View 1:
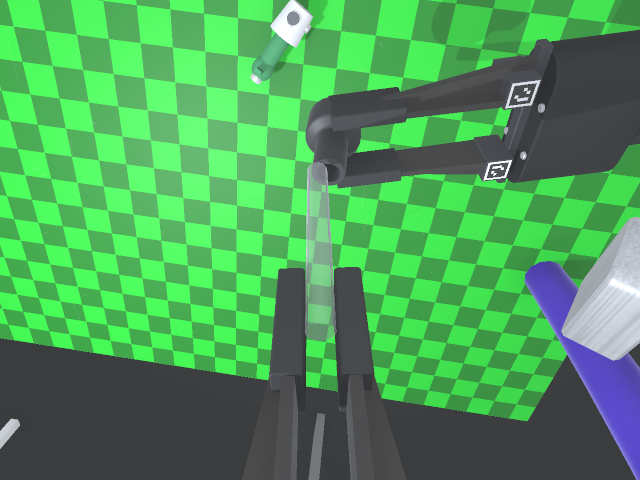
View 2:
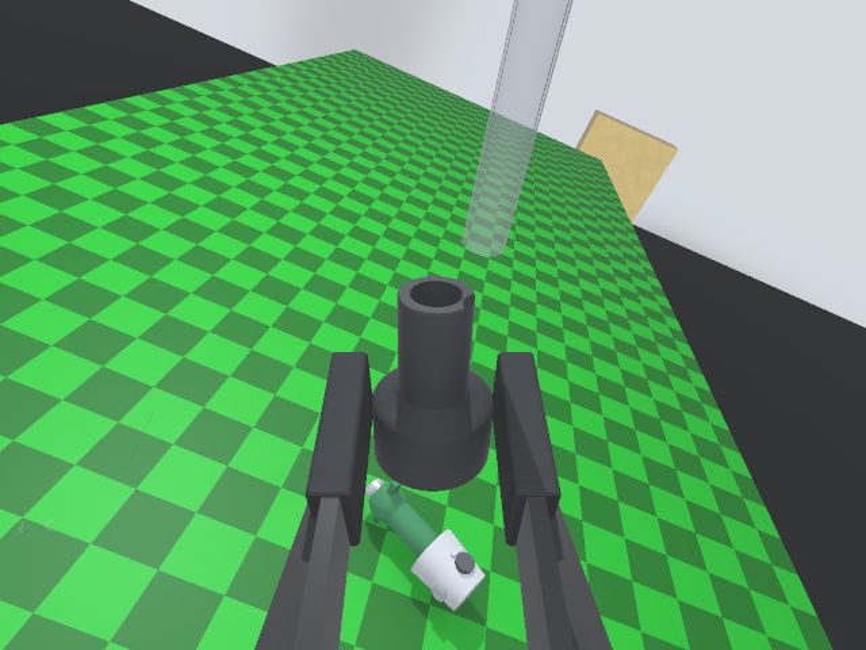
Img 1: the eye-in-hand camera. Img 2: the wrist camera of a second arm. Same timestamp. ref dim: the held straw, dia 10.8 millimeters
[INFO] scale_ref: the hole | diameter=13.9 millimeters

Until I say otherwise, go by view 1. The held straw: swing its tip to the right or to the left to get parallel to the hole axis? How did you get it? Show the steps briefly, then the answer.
Tip at (317,170)
50 mm back along its center line: (318,230)
If it were straight, that would be at (306,240)
The difference has a component of 10.6 px to the right
At about 2.19 px/mm, that's 10.6 / 2.19 = 4.8 mm
Its back end leans asin(4.8 / 50) = 6° that way, so its tip points to the left
Answer: right

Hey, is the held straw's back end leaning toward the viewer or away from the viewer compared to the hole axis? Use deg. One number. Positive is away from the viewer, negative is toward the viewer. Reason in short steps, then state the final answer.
If it were straight, the held straw would be seen about 40° from end-on
It's seen about 32° from end-on
Its back end leans 40 - 32 = 8° toward the viewer, so its tip points away from the viewer
Answer: -8

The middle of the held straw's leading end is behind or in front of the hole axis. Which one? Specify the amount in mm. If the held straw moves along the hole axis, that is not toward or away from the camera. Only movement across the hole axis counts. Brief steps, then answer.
View 1: tip at (317,170), hole at (328,173)
View 2: tip at (483,244), hole at (436,293)
Let g be the gap along the axis, d the offset away from view 1's camera, and s the offset to the right in view 1
s ≈ -6.4 mm
In view 1 it looks -0.5 mm out along the axis: 0.64 g + 0.77 d + 0.02 s = -0.5
In view 2 it looks 11.6 mm across the axis (right is positive): -0.99 d - 0.17 s = 11.6
Solving: g = 12.2 mm, d = -10.6 mm
Answer: in front, 10.6 mm
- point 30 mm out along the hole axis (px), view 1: (323,209)
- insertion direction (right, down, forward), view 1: [0.10, -0.75, 0.65]
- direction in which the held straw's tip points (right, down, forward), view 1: [-0.01, -0.66, 0.75]
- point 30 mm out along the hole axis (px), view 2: (439,179)
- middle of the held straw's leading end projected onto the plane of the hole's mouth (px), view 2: (479,286)
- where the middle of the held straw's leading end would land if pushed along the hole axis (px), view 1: (319,157)

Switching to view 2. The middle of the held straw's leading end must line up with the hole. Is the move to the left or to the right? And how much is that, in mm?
left, 11.3 mm

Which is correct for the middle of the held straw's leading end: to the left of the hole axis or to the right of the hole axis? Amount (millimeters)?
right, 11.3 mm
